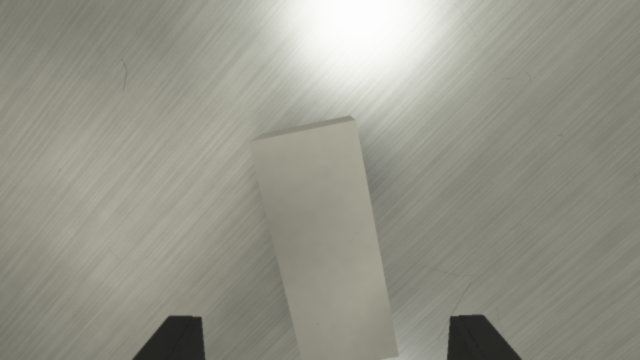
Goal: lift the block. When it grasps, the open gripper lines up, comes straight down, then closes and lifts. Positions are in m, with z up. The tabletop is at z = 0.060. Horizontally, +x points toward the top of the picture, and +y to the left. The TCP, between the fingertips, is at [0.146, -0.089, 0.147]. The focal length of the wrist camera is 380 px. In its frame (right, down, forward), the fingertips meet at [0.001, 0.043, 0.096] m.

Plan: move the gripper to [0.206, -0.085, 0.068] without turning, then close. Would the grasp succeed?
No.
